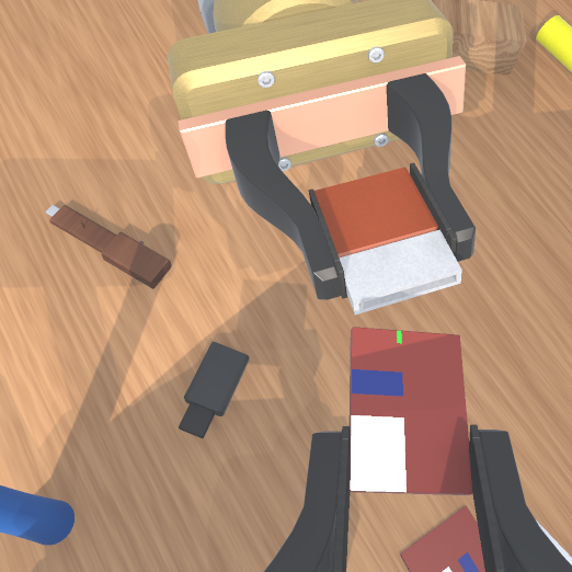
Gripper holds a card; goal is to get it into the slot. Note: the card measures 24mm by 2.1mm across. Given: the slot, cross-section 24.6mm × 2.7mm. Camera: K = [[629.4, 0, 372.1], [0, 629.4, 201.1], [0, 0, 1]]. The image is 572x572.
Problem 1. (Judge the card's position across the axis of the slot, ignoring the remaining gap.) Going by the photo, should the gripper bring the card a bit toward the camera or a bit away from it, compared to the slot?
A bit away from the camera, 5.8 mm.

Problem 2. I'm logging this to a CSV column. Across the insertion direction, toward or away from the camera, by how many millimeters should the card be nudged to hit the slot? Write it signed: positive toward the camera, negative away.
-5.8

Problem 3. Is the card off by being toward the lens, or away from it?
Toward the lens, 5.8 mm.

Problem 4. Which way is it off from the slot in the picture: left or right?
Left

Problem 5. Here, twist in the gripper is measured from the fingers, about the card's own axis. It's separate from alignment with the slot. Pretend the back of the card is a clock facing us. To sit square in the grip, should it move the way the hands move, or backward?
It should move backward, 14°.

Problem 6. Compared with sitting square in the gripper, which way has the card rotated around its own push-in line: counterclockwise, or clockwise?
It has rotated clockwise, by 14 degrees.

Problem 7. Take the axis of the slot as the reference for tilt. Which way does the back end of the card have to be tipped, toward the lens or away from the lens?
Toward the lens

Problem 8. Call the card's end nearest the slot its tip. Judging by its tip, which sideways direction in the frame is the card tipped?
Right

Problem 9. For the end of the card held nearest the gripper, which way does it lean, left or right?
left

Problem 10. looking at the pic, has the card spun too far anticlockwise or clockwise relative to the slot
clockwise

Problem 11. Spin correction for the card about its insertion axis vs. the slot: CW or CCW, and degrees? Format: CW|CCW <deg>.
CCW 14
